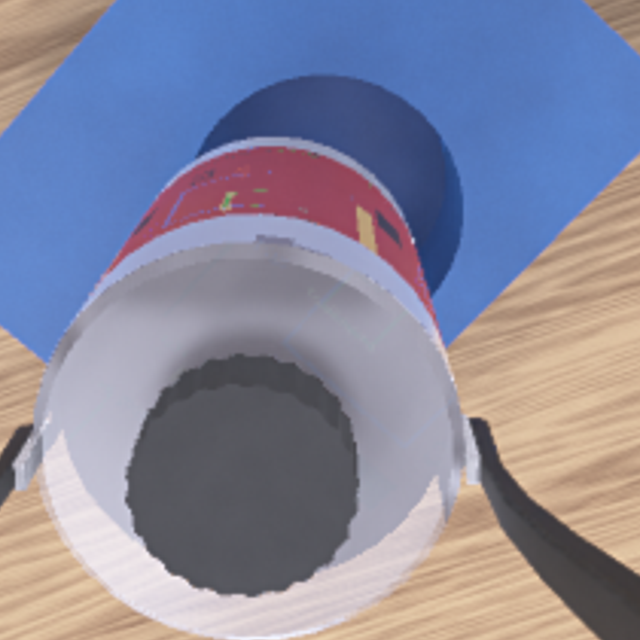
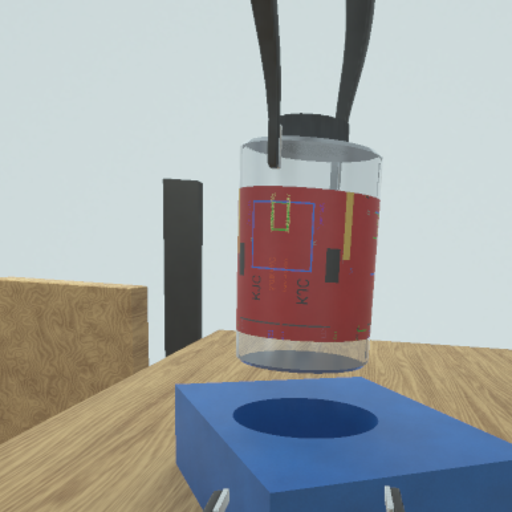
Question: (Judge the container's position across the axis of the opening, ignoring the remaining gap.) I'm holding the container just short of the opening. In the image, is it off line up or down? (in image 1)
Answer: down

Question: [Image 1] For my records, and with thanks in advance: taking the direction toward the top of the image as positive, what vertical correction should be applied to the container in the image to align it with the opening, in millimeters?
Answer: +8.6 mm

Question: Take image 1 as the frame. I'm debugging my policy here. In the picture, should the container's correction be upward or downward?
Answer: Upward

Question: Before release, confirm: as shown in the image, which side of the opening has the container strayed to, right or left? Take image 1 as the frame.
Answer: Left
